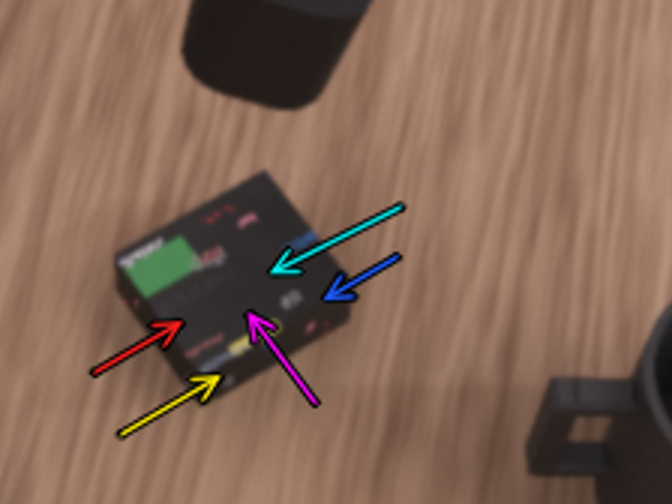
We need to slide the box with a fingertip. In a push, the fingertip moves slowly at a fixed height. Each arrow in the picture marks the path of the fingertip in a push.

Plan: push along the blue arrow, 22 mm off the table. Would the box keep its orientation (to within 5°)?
No.
